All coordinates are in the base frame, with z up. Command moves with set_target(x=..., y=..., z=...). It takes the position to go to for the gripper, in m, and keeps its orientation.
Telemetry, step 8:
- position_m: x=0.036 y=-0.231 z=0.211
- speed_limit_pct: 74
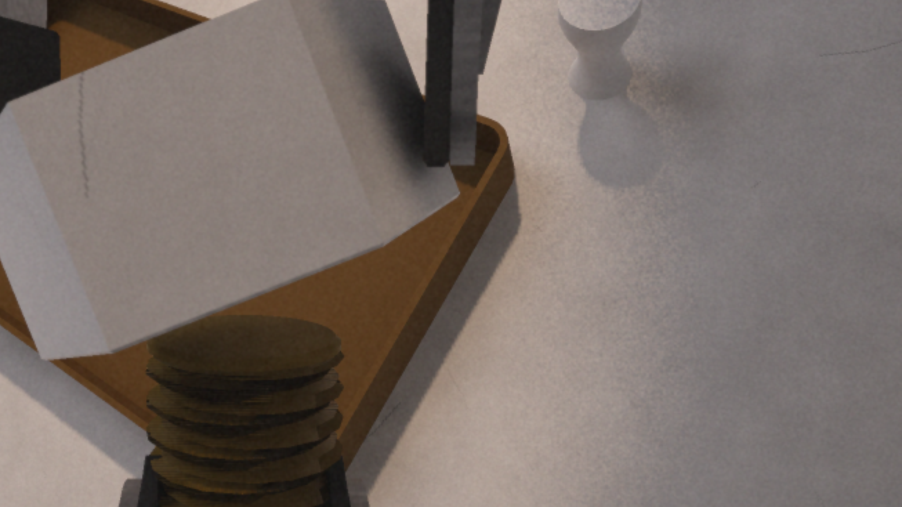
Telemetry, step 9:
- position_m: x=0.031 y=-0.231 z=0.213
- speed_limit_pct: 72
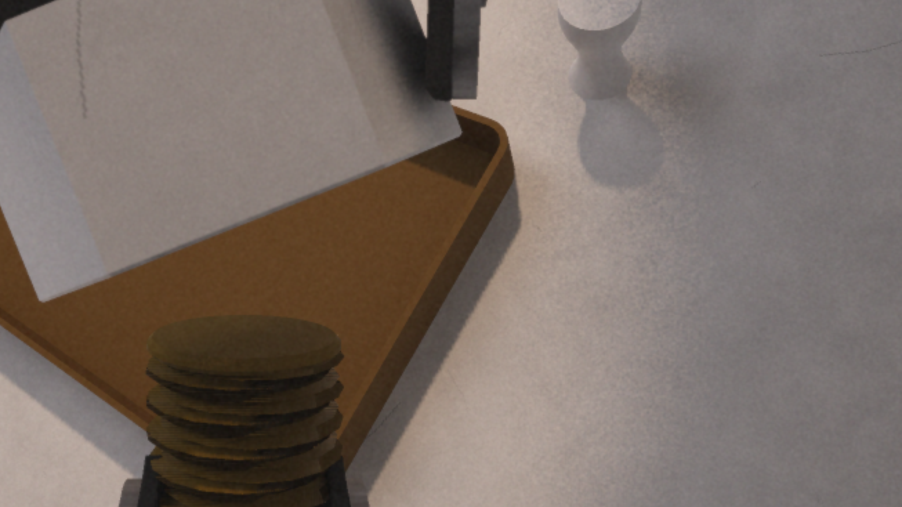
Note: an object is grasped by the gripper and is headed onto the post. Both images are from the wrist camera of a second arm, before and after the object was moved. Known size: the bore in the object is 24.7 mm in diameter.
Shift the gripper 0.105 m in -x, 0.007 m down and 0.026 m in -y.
set_target(x=-0.074, y=-0.257, z=0.206)
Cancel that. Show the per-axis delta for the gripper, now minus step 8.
x=-0.005 y=0.000 z=0.002
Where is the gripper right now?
x=0.031 y=-0.231 z=0.213
